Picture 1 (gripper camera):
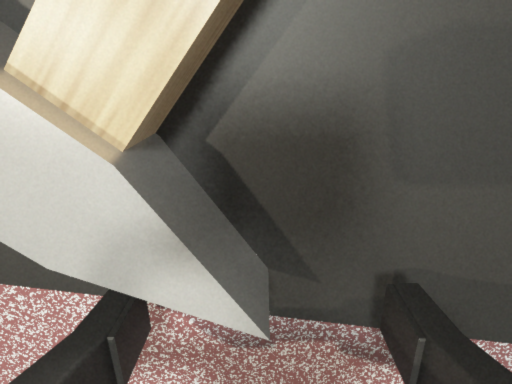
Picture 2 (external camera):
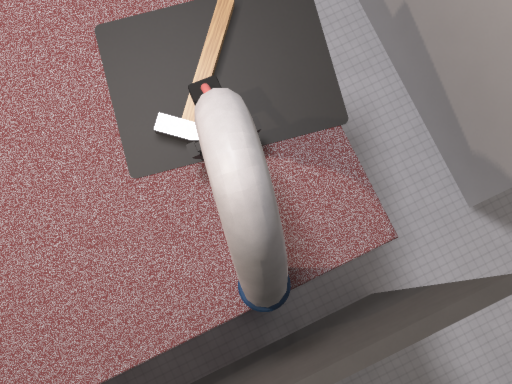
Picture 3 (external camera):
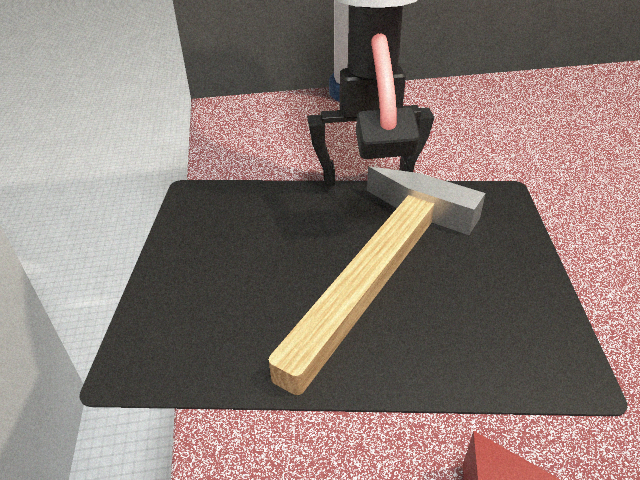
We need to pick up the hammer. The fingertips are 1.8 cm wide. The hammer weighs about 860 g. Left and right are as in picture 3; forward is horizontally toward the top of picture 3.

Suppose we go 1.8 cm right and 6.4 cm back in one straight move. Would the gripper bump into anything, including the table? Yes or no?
Yes
